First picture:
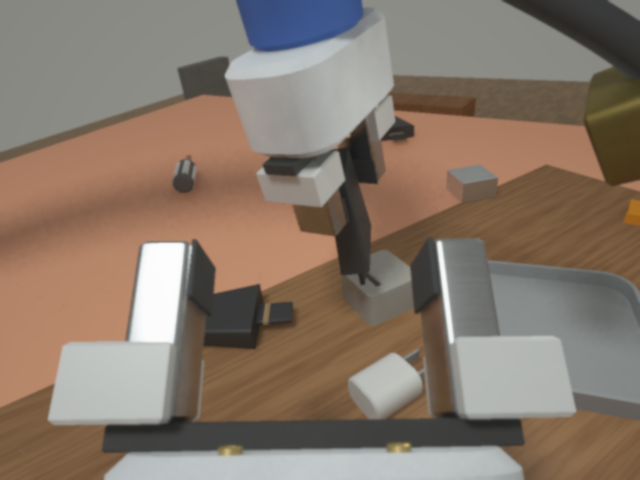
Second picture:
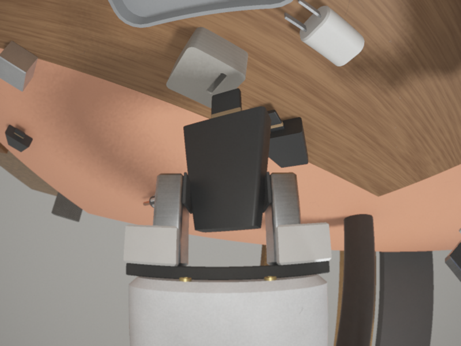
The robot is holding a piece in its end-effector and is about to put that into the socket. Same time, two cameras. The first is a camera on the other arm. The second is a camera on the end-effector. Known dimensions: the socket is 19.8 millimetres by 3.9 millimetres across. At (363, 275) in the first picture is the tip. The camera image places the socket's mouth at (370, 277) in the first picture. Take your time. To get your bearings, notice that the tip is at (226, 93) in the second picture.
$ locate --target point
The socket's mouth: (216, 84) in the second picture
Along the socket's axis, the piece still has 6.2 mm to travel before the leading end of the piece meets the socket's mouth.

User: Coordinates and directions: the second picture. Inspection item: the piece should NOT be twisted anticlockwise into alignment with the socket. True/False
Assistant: False

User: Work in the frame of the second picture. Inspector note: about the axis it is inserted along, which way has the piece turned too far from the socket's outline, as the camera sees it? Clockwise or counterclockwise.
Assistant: clockwise

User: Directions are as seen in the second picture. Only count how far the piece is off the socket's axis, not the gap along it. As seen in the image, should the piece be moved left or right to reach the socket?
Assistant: Left

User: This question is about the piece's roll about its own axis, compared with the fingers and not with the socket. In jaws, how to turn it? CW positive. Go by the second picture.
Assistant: +23°

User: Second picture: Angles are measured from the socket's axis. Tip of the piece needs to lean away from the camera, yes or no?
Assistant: Yes

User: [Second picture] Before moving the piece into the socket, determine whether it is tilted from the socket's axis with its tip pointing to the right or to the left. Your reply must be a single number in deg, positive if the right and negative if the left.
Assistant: -8

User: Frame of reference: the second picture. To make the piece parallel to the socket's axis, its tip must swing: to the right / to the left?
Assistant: right
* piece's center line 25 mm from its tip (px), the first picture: (356, 245)
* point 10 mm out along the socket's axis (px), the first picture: (370, 265)
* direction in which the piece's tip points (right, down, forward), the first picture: [0.23, 0.79, 0.57]
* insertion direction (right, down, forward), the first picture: [0.10, 0.85, 0.52]
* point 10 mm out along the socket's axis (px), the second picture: (213, 94)
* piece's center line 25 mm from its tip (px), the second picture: (226, 125)
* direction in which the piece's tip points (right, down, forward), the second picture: [-0.01, -0.93, 0.37]
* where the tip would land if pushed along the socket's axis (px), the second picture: (227, 86)
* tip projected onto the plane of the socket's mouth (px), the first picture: (363, 283)

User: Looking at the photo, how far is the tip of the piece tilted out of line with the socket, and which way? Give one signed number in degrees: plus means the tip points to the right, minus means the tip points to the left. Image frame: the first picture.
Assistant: 7°

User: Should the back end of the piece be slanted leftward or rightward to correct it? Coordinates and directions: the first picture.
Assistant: It should be slanted rightward.
